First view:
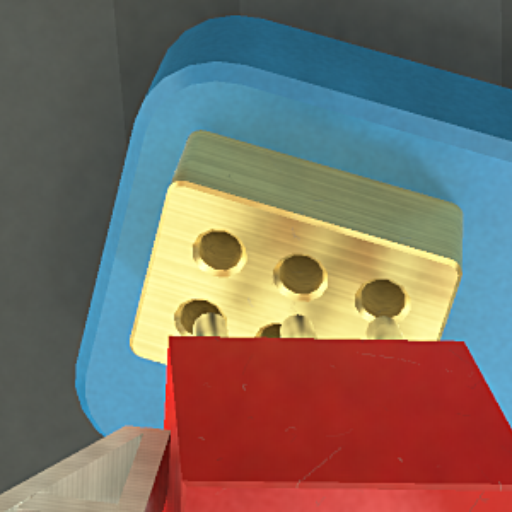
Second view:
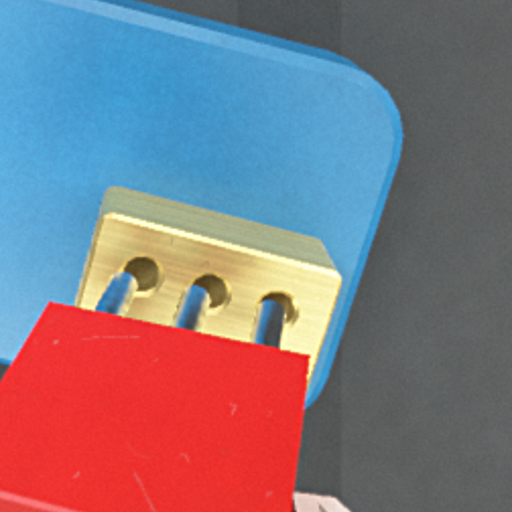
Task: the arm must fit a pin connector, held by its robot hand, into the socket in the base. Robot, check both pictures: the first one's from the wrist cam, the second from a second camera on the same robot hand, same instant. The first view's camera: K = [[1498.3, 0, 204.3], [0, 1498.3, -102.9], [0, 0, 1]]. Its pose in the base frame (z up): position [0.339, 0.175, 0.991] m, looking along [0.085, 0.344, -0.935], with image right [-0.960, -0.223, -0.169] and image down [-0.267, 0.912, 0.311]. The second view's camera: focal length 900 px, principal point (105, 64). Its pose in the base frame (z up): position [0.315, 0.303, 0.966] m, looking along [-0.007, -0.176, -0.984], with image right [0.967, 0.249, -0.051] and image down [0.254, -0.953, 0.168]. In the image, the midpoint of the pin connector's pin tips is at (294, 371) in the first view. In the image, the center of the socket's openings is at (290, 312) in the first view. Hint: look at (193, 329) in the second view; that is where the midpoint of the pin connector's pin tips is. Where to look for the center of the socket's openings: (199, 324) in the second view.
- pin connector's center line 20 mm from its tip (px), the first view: (325, 486)
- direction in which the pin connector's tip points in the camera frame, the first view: [-0.07, -0.14, 0.99]
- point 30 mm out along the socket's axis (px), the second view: (218, 489)
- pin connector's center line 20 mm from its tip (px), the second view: (149, 463)
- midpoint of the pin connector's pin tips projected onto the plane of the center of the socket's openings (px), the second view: (190, 305)
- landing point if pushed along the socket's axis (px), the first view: (301, 334)
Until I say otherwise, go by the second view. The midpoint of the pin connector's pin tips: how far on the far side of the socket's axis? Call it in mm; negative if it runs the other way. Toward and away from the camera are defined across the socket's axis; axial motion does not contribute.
-2.5
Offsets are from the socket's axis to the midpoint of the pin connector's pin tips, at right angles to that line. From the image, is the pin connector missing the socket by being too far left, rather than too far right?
Yes
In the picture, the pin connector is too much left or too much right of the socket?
Too much left
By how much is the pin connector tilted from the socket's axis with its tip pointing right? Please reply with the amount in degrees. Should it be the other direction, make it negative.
14.6
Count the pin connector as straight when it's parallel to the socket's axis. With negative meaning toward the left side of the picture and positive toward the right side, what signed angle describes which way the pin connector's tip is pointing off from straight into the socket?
+14.6°
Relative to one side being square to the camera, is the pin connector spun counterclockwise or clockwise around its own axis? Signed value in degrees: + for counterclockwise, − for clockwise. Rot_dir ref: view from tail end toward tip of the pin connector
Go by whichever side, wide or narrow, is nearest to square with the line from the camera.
11.3
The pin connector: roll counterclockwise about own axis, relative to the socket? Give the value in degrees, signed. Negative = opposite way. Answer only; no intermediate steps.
10.9
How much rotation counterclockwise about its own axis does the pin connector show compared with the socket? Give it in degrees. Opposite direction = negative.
10.9
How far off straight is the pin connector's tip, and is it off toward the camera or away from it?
8.6°, toward the camera
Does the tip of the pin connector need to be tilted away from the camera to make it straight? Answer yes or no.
yes
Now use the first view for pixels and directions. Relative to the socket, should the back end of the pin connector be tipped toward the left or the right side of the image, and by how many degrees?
Toward the left side, 11.7 degrees
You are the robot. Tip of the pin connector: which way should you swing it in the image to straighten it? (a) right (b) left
a
